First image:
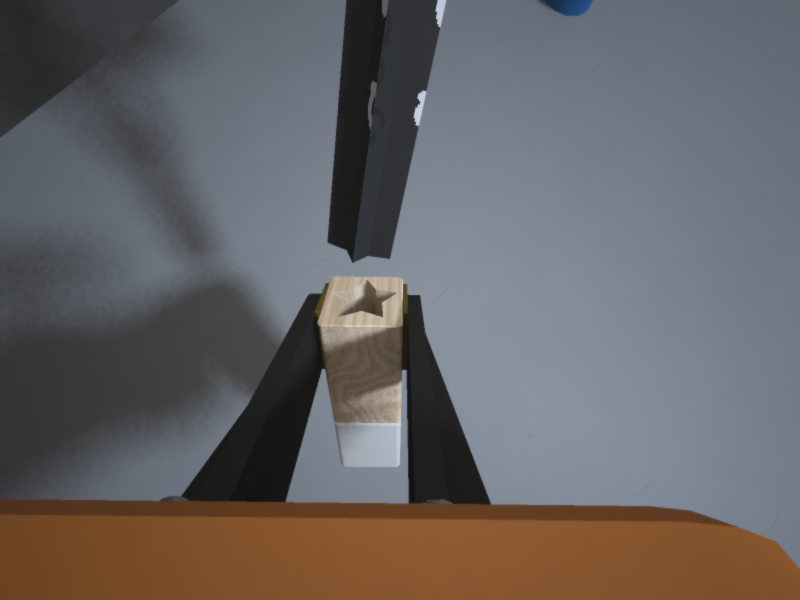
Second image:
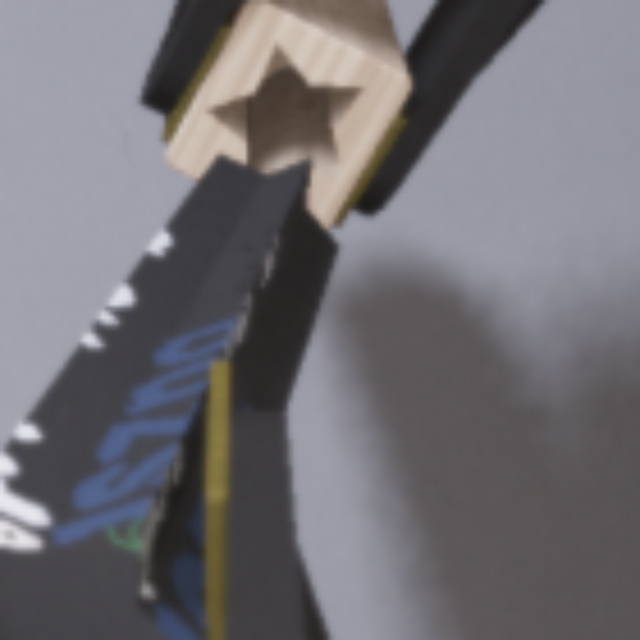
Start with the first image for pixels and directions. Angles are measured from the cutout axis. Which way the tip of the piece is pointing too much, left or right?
It points too much to the left.
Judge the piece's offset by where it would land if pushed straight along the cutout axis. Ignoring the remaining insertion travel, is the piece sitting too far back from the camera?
Yes.
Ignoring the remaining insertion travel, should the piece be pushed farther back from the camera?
No.
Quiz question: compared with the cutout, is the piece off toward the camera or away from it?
Away from it
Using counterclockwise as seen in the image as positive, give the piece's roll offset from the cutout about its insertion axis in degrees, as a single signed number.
27.4
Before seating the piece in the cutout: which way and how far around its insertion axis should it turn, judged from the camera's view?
clockwise 27.4°
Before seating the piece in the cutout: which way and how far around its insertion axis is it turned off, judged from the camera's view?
counterclockwise 27.4°
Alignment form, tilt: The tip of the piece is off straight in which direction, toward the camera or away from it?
The tip is off straight by 3.9° away from the camera.
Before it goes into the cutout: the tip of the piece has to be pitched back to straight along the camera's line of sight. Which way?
Toward the lens
